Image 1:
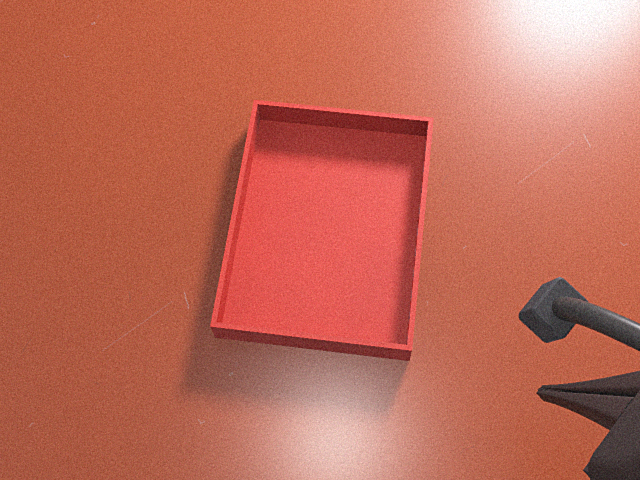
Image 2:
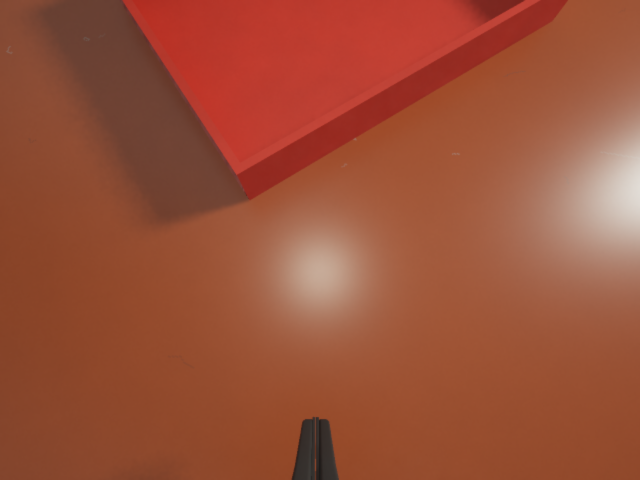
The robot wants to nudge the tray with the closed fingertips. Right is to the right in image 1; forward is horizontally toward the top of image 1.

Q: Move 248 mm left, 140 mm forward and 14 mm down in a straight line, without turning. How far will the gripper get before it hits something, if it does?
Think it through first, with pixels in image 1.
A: Path of the gripper's tip: [541, 392] to [210, 228]
Height above the table: 38 mm to 24 mm
After 260 mm, a finger hits the tray at [231, 241].
Answer: About 260 mm
